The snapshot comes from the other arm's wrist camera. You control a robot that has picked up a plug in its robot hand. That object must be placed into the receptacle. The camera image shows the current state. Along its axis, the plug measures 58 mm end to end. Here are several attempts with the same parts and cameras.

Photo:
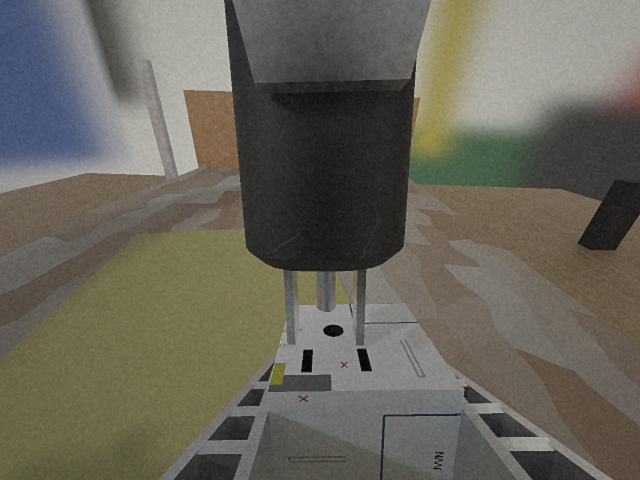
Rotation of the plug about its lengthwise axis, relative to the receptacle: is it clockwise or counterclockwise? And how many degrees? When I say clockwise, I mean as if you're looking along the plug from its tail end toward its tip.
Clockwise, 1 deg

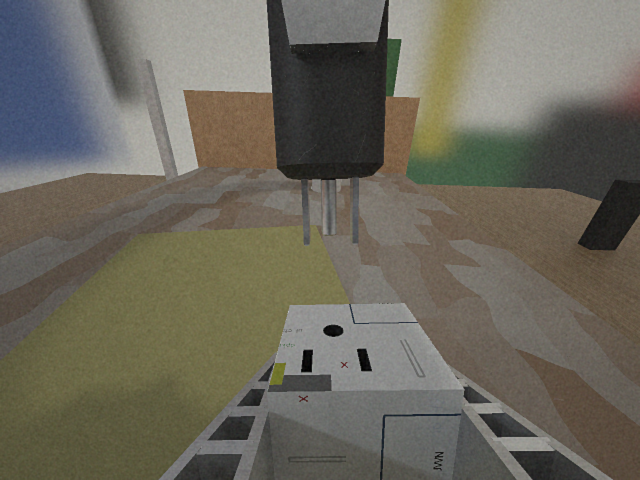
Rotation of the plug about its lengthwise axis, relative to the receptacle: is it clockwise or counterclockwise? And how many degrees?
0 deg

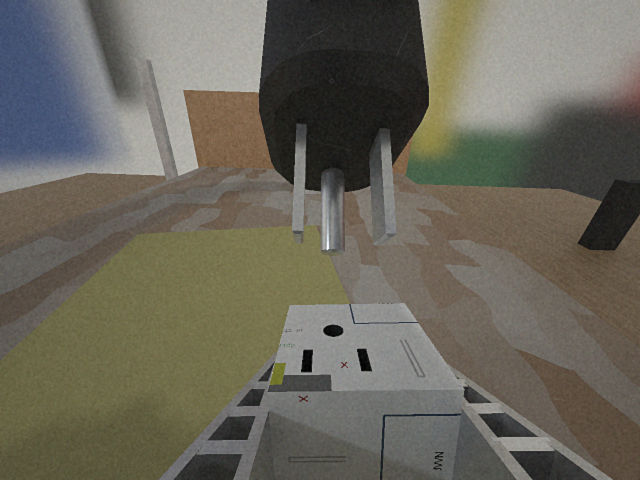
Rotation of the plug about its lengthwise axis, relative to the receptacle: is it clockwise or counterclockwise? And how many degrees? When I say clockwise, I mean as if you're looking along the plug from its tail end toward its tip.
Counterclockwise, 4 deg
